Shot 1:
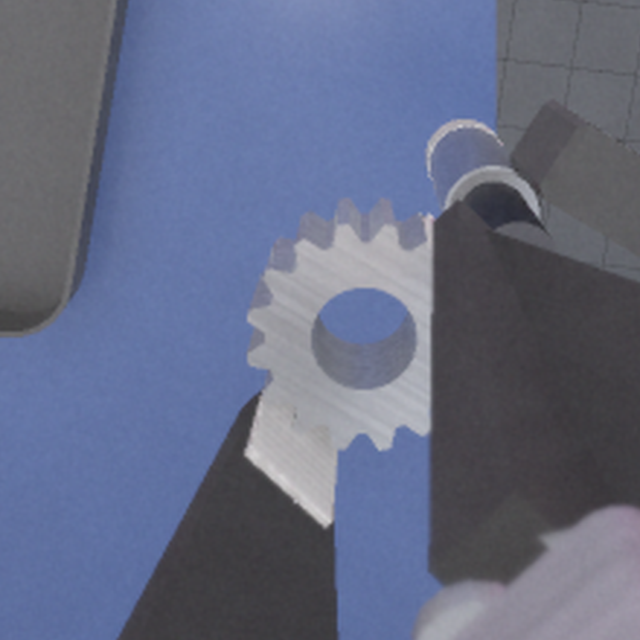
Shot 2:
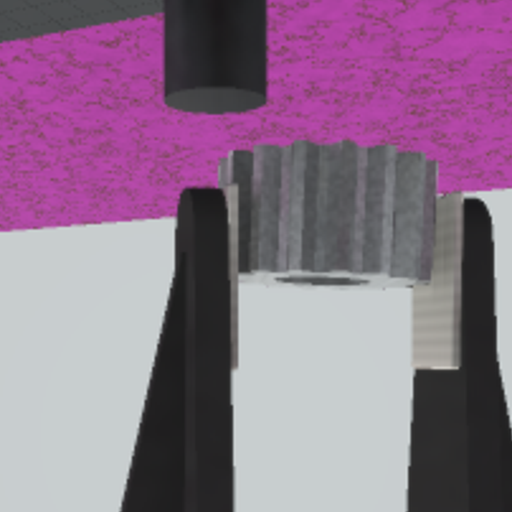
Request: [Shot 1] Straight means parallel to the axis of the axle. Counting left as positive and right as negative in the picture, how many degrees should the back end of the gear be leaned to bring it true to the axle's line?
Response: 2°
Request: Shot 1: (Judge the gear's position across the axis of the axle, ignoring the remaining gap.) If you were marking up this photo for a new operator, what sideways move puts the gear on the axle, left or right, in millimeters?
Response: Right, 22.6 mm
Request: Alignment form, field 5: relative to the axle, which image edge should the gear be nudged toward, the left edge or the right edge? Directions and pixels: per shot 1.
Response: Right edge
